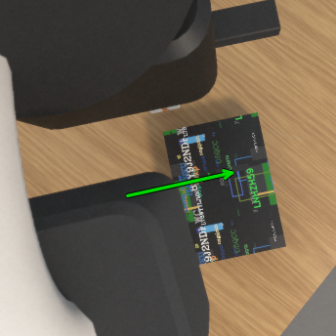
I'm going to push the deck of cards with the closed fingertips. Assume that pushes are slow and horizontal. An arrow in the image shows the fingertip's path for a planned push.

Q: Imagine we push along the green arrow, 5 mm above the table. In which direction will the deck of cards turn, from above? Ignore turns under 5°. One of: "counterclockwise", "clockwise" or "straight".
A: clockwise
